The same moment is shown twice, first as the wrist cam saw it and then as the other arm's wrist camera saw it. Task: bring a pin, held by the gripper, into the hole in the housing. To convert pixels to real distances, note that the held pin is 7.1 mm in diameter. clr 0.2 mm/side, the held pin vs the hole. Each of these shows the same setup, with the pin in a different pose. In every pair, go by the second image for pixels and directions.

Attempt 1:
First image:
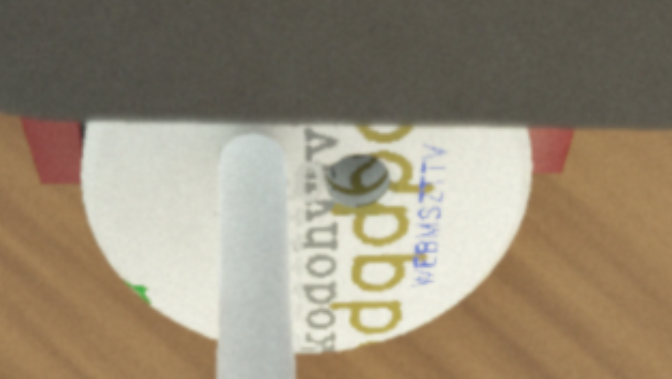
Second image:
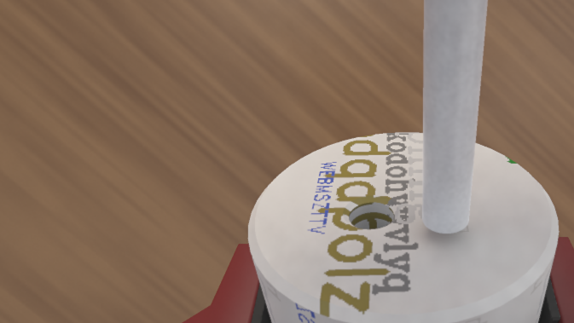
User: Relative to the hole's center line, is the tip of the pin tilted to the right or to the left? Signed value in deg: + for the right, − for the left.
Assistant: 0
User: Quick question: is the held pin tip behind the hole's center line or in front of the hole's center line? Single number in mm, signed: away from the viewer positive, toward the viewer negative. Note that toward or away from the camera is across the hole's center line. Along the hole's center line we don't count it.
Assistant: -6
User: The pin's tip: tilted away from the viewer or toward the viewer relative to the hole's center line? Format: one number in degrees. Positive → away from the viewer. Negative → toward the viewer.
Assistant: 0

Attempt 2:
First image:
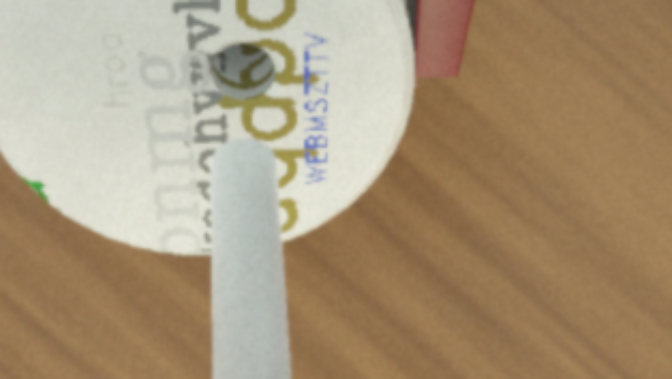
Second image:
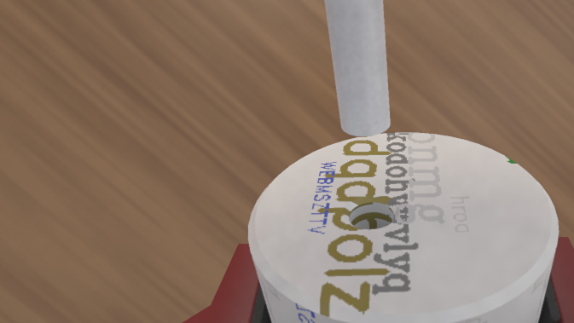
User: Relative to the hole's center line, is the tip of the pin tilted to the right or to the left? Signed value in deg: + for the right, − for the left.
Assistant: +1
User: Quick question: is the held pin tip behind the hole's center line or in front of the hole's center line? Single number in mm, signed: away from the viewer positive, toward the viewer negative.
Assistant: +1
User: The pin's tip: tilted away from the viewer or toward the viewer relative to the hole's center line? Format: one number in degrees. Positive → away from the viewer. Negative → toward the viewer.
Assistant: 0

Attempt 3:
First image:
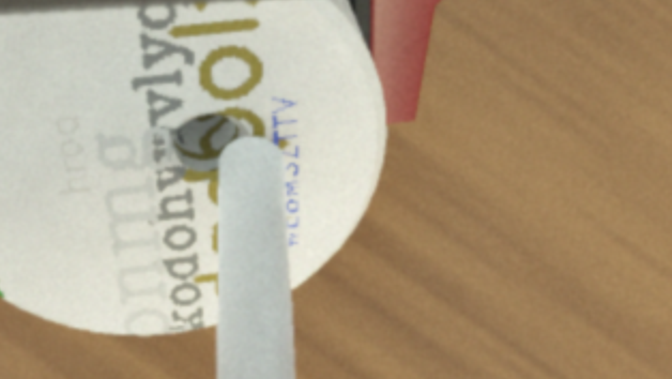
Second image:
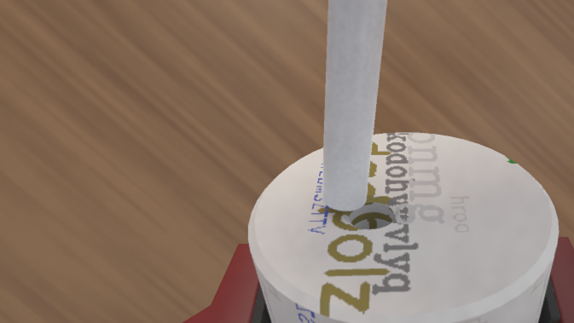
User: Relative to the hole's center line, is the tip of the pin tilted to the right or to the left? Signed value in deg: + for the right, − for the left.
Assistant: -9
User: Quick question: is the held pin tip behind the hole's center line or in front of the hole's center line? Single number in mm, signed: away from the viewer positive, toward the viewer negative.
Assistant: +2

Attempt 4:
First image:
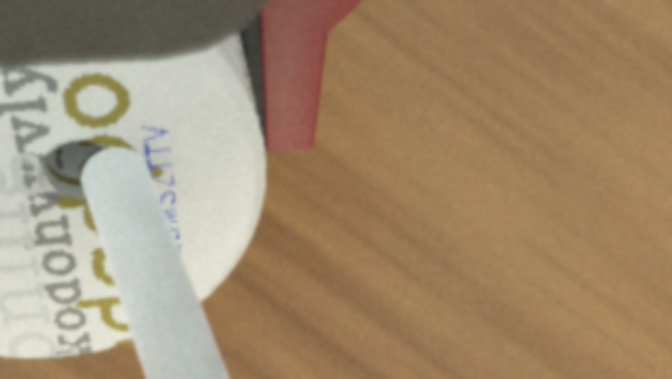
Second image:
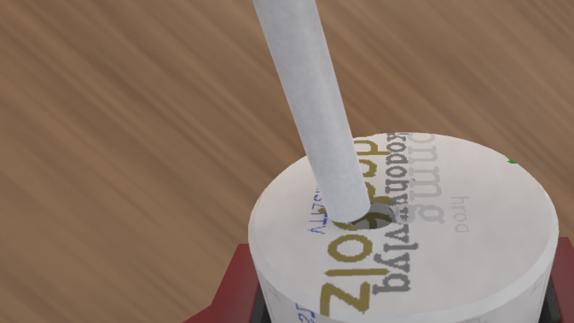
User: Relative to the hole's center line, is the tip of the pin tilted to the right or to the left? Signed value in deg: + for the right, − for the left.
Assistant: +9
